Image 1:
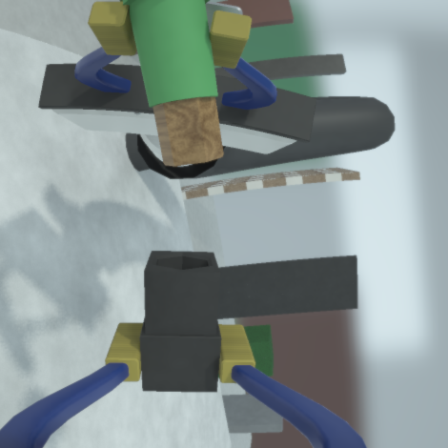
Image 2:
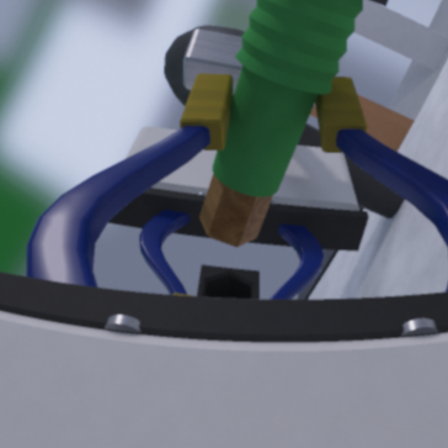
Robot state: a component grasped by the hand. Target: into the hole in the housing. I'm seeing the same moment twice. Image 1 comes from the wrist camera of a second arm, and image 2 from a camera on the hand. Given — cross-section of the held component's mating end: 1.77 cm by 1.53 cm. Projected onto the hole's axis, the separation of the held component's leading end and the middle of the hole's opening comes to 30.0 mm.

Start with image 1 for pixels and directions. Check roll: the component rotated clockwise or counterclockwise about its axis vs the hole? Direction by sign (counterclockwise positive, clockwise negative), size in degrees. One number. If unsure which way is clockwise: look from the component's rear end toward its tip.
22
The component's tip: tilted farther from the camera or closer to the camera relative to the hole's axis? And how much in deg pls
7 degrees farther
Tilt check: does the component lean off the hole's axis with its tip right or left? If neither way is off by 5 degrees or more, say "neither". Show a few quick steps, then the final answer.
Tip at (193, 160)
30 mm back along its center line: (176, 62)
If it were straight, that would be at (197, 63)
The difference has a component of 20.9 px left
At about 3.59 px/mm, that's 20.9 / 3.59 = 5.8 mm
Its rear end leans asin(5.8 / 30) = 11° that way, so its tip points right
Answer: right
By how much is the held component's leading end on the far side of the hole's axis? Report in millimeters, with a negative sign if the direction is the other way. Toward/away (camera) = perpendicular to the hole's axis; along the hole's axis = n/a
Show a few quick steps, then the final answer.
Image 1: tip at (193, 160), hole at (182, 260)
Image 2: tip at (227, 229), hole at (228, 292)
Let g be the gap along the axis, d the offset away from image 1's camera, and s the offset to the right in image 1
s ≈ 2.3 mm
In image 1 it looks 29.5 mm out along the axis: 0.97 g + 0.26 d = 29.5
In image 2 it looks 18.2 mm out along the axis: 0.67 g - 0.75 d = 18.2
Solving: g = 29.8 mm, d = 2.3 mm
Answer: 2.3
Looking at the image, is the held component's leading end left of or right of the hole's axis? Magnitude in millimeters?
2.3 mm right
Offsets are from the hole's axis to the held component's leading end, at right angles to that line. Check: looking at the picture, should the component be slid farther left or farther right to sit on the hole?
Farther left
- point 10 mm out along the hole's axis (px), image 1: (183, 227)
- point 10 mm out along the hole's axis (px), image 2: (230, 271)
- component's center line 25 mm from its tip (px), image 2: (253, 155)
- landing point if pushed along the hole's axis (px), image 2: (221, 296)
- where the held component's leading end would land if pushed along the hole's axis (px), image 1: (189, 258)
